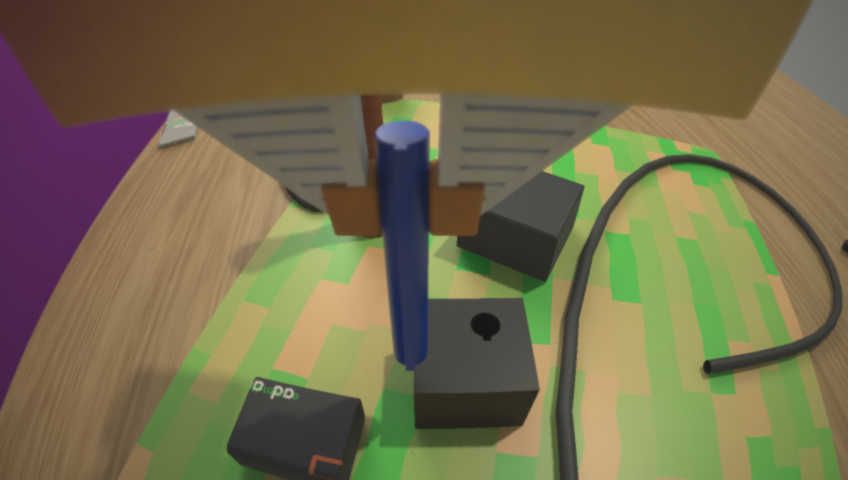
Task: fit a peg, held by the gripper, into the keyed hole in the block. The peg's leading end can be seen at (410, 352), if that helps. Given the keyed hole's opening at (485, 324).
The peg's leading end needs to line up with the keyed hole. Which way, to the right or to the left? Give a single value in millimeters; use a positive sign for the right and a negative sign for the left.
21.8
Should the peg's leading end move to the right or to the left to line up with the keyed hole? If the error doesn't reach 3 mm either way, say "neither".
Right
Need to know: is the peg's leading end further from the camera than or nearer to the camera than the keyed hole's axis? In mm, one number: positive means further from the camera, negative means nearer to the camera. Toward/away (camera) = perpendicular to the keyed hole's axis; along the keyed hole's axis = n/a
-18.4
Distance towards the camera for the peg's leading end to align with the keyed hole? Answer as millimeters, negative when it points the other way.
-18.4
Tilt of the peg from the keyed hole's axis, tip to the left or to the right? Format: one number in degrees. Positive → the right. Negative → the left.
0.2
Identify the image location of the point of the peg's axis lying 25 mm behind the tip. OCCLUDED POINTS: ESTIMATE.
(408, 295)
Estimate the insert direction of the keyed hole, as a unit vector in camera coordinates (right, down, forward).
[0.00, 0.74, 0.67]
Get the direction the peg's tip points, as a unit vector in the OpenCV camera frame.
[0.00, 0.74, 0.67]
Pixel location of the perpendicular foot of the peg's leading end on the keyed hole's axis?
(488, 308)
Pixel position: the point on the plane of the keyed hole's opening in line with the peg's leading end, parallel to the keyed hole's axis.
(411, 367)
